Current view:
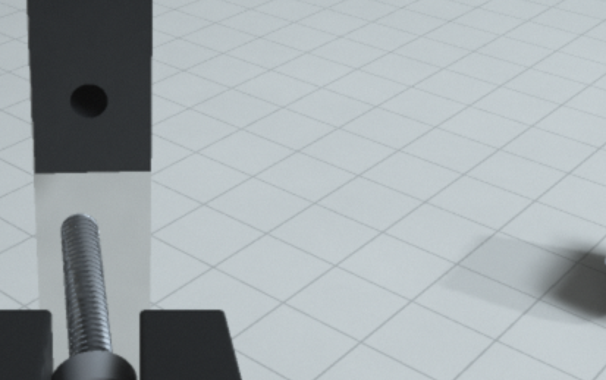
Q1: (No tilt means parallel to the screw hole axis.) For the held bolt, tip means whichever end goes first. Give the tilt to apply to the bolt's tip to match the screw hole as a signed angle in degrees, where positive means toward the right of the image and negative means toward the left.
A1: +3°
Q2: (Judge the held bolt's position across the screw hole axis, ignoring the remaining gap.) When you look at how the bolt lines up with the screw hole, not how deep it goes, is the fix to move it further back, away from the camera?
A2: Yes
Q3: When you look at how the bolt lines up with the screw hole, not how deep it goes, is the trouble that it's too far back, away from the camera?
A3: No
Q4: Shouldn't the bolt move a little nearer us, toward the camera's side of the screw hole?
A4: No
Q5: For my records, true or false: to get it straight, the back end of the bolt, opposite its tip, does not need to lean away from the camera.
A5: True
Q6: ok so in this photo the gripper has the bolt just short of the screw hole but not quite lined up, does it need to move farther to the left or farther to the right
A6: farther to the right
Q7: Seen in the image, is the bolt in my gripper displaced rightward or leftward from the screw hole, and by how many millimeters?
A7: Leftward, 2 mm
